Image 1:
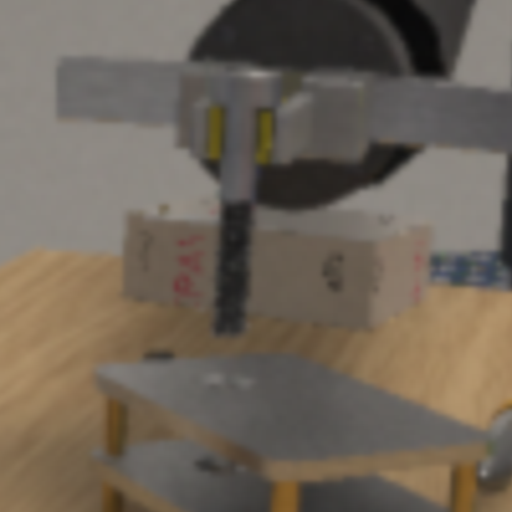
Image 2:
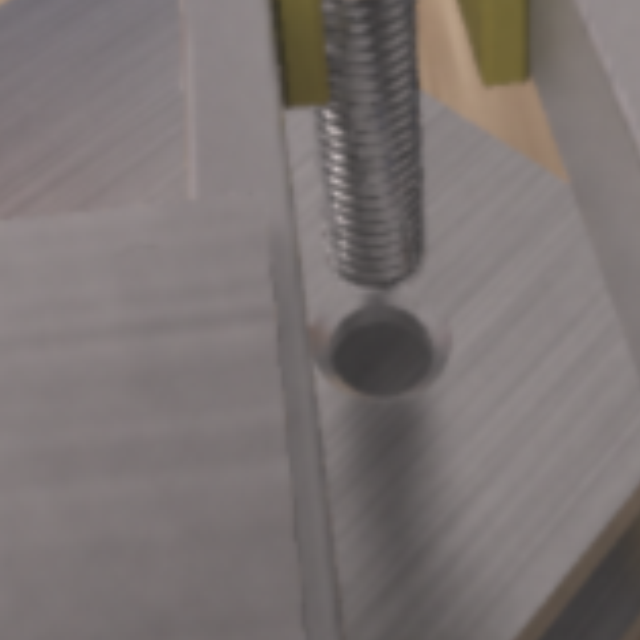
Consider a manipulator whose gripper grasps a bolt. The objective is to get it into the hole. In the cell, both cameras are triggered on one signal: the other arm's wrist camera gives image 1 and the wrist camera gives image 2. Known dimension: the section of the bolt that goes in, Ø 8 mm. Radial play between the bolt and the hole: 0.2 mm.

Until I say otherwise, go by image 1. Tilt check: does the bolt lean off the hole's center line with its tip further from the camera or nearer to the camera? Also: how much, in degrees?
0 deg

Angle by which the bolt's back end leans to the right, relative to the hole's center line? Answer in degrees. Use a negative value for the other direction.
0

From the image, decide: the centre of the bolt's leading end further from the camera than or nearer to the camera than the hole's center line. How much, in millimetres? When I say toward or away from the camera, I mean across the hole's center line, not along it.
0 mm

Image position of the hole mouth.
[225, 381]

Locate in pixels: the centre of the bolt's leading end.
[228, 334]

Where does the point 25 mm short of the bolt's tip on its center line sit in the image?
[236, 217]

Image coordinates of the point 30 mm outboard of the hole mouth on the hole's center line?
[234, 240]

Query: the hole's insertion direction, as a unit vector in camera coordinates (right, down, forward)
[-0.08, 0.94, 0.33]

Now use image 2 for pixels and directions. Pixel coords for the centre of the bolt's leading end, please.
[375, 253]

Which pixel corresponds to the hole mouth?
[380, 337]

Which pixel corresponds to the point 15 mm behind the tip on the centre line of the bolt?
[366, 109]

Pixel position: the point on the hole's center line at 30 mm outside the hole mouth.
[362, 55]

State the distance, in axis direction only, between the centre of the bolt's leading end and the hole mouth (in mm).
10

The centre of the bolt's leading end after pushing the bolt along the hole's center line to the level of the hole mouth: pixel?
[380, 339]

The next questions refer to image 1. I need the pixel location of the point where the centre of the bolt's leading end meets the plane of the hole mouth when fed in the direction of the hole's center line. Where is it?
[225, 380]

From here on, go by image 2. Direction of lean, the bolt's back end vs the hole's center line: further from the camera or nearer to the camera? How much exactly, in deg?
0 deg

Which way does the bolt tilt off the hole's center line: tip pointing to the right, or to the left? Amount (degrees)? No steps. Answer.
0 deg
